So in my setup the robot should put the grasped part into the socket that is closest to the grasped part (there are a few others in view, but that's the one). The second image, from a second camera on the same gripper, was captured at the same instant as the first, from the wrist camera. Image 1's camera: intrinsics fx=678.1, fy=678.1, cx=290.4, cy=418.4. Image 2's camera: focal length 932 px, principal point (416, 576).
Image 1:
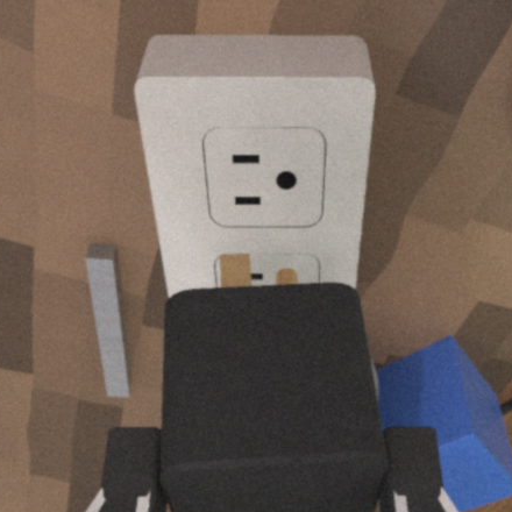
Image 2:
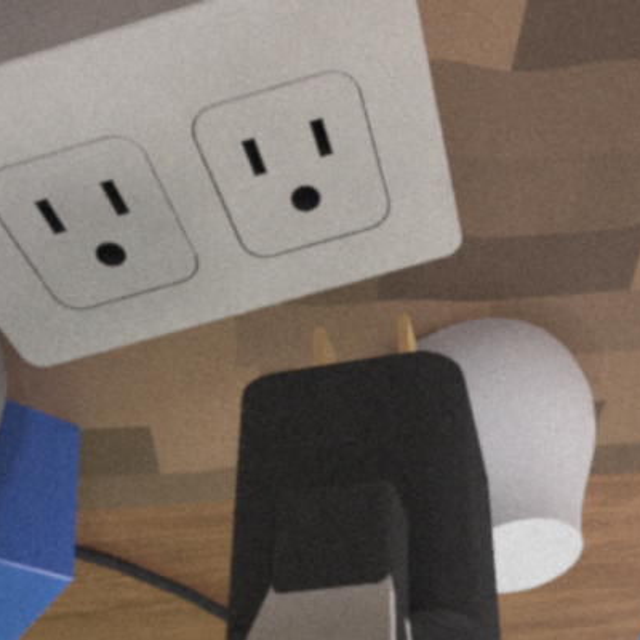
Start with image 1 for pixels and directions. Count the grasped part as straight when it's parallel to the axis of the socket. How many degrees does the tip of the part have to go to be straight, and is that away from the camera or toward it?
8.2°, away from the camera
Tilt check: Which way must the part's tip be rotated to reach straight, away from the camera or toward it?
The tip must be rotated 8.2° away from the camera.
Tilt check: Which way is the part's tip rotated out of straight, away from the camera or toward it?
The tip is rotated 8.2° toward the camera.
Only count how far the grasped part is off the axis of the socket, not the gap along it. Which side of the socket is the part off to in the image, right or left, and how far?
Left, 0.7 mm
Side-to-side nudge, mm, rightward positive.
0.7 mm
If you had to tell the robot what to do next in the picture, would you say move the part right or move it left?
I'd say move it right.
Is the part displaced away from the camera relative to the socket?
No
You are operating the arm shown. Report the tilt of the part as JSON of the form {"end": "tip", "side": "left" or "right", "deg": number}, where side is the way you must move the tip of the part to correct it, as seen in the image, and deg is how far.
{"end": "tip", "side": "right", "deg": 4.4}
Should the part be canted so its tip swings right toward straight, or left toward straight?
Right
